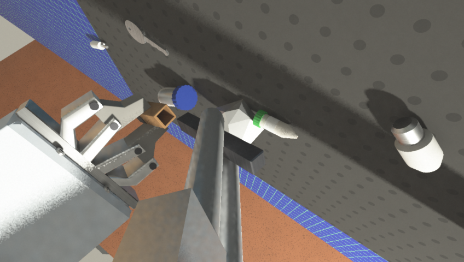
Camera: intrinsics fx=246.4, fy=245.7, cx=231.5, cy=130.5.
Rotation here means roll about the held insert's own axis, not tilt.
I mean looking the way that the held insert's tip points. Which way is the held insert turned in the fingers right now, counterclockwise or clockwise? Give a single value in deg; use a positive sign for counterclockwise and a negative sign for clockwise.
0
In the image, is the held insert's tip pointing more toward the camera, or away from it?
Away
